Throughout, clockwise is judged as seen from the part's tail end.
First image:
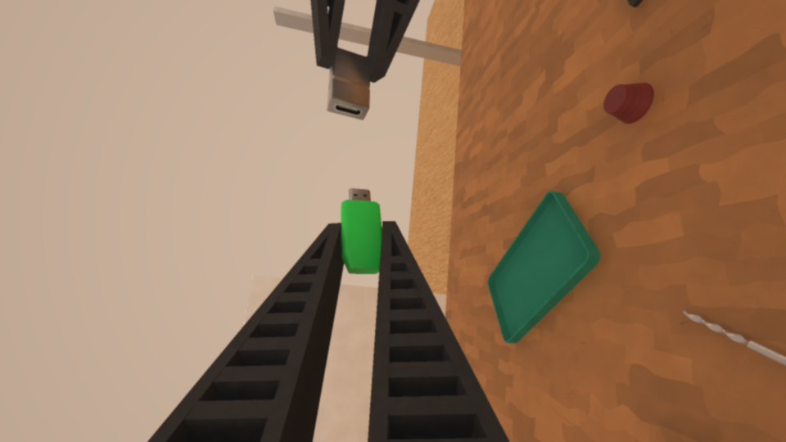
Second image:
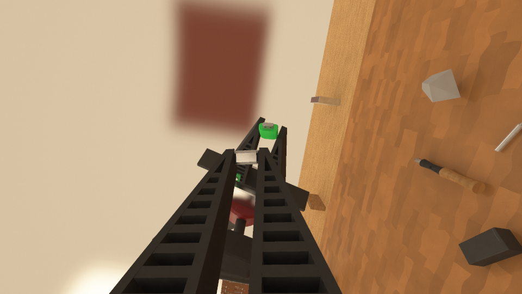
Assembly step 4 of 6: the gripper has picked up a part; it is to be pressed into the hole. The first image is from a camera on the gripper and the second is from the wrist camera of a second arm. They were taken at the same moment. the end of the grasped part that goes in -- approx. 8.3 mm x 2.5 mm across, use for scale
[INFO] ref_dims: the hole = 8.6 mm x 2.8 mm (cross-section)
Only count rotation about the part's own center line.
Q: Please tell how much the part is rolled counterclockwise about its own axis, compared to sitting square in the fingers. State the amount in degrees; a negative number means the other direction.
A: -17
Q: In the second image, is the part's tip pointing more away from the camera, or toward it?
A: toward
